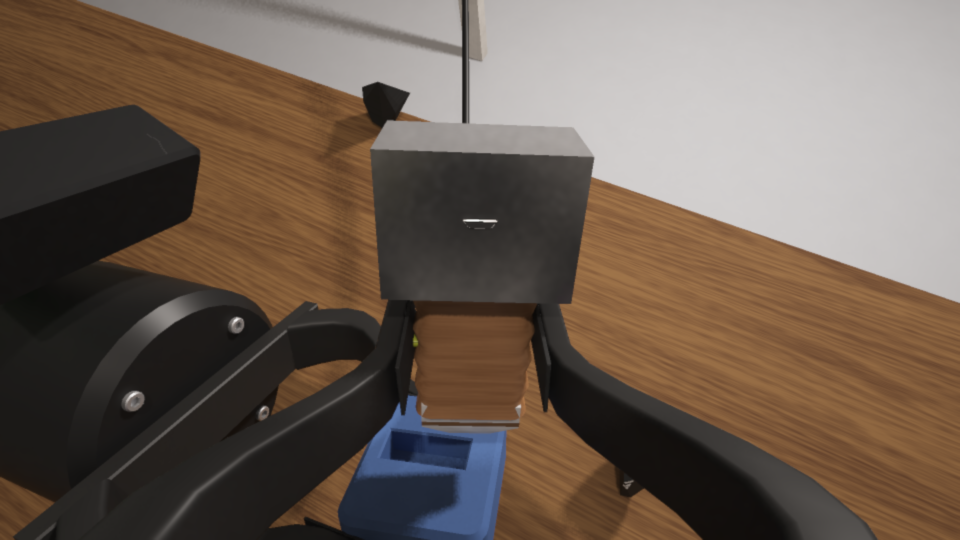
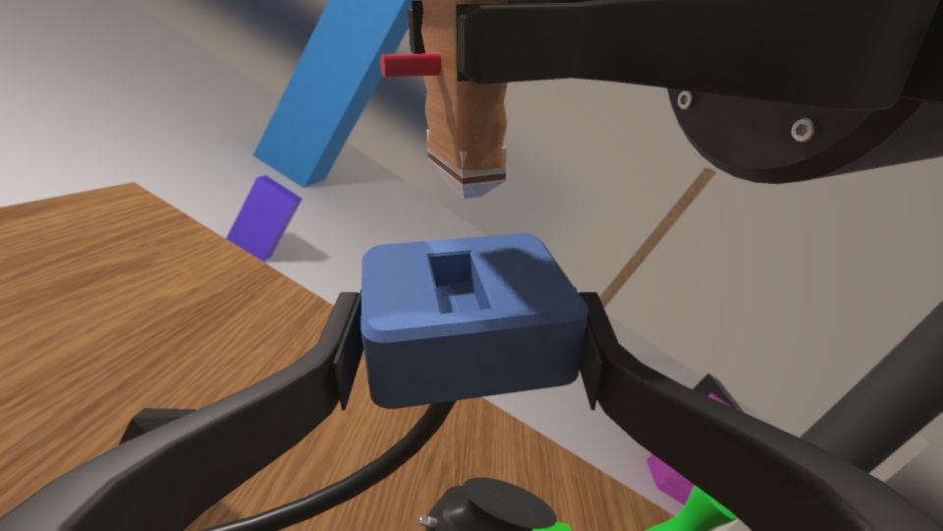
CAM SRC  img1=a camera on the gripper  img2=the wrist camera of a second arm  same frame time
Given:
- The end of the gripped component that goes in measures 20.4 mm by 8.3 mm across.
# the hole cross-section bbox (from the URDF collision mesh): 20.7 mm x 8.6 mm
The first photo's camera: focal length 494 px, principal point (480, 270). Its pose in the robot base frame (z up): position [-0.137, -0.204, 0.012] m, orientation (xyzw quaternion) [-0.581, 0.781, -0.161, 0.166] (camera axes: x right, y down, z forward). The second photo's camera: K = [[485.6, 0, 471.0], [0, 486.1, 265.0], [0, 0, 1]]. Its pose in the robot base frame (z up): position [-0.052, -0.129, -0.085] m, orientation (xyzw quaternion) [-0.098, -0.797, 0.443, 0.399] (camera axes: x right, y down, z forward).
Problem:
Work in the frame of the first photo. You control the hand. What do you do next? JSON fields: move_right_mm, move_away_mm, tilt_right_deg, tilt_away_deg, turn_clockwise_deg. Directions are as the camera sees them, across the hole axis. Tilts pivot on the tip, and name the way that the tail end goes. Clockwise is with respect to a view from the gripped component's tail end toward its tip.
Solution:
{"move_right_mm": -10.5, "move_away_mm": 6.5, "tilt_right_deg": -3, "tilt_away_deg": 1, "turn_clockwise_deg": 11}
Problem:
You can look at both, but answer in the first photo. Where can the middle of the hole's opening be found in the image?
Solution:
(425, 448)
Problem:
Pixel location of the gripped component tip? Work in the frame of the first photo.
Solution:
(469, 426)
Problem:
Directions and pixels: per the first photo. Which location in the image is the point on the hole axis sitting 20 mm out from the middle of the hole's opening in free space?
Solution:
(420, 386)
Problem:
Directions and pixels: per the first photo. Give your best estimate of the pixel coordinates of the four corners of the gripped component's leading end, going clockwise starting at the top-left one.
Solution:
(450, 420), (489, 421), (489, 433), (449, 432)
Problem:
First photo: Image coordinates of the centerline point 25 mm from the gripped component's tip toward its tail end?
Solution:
(473, 337)
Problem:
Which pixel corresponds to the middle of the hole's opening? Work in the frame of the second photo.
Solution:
(457, 278)
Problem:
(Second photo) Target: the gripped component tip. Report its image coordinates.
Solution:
(464, 191)
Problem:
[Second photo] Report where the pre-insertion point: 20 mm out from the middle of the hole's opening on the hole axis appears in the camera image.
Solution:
(456, 177)
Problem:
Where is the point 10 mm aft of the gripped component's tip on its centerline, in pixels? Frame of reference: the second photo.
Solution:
(463, 140)
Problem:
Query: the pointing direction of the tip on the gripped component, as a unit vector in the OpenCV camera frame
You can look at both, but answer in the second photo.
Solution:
[0.01, 0.89, 0.45]
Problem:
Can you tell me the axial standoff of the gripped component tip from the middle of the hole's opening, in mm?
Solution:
12.8
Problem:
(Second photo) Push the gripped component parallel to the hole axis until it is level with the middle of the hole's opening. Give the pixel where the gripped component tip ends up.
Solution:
(464, 248)
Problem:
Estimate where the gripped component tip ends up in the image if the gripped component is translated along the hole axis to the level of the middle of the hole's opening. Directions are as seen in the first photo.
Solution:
(470, 466)
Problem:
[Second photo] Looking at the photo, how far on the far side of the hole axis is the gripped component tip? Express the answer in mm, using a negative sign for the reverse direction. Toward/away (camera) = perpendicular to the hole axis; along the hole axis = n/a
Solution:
12.2
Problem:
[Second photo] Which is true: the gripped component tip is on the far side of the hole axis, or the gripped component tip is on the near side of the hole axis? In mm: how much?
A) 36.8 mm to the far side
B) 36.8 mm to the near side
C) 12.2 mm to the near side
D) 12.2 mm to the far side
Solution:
D
